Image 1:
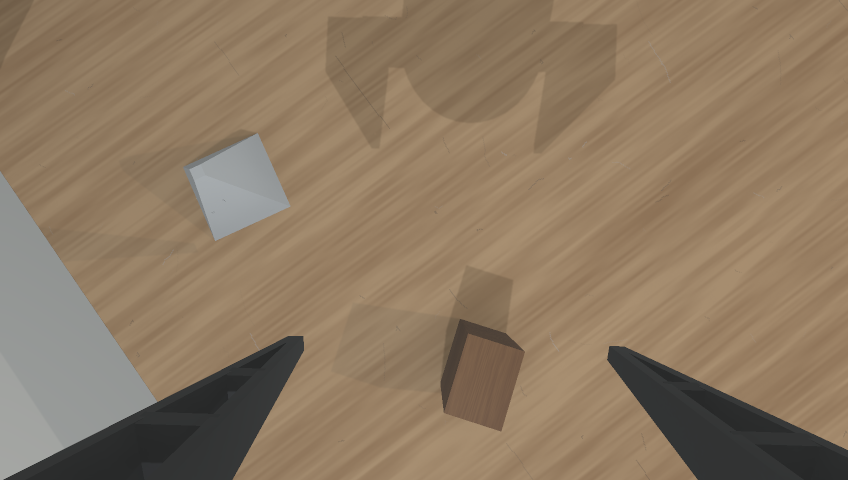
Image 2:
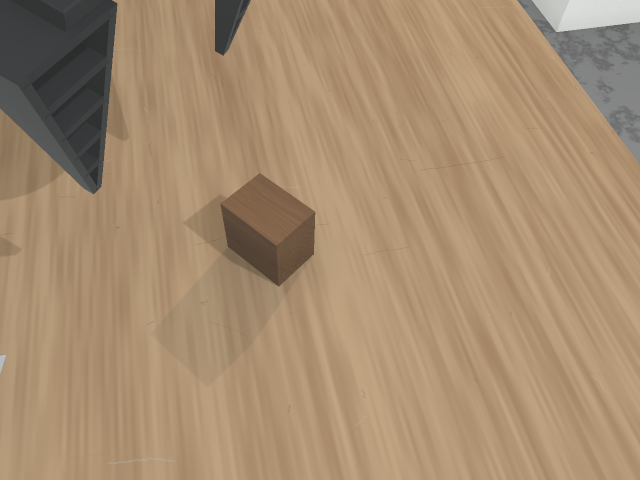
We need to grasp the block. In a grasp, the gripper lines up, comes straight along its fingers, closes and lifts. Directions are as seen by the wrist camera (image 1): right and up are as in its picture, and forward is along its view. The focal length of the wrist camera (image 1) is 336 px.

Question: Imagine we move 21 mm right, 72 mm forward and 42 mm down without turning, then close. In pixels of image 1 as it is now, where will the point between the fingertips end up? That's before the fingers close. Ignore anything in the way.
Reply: (484, 385)

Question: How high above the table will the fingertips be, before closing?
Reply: 36 mm

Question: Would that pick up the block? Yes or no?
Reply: Yes

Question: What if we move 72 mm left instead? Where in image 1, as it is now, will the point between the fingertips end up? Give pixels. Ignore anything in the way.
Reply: (215, 348)

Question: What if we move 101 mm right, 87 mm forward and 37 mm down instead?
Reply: (621, 364)
